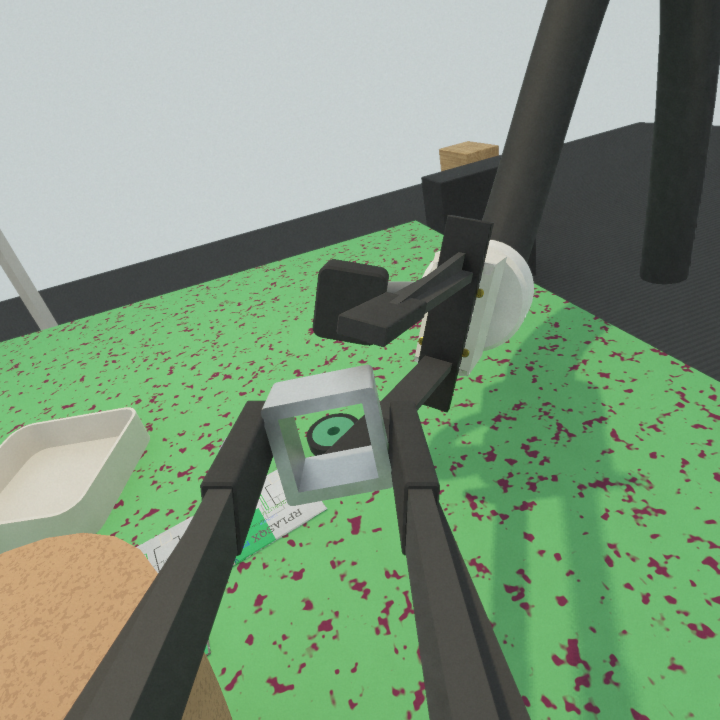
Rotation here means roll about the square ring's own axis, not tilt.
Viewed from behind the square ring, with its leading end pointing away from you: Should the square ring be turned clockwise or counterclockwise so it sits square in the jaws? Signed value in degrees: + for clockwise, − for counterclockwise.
+12.1

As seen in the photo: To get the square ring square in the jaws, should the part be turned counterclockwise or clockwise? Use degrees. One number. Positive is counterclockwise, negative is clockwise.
-12.1

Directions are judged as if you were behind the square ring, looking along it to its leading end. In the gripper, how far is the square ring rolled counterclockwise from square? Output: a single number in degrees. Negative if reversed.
+12.1

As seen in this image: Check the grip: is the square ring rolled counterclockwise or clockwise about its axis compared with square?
counterclockwise
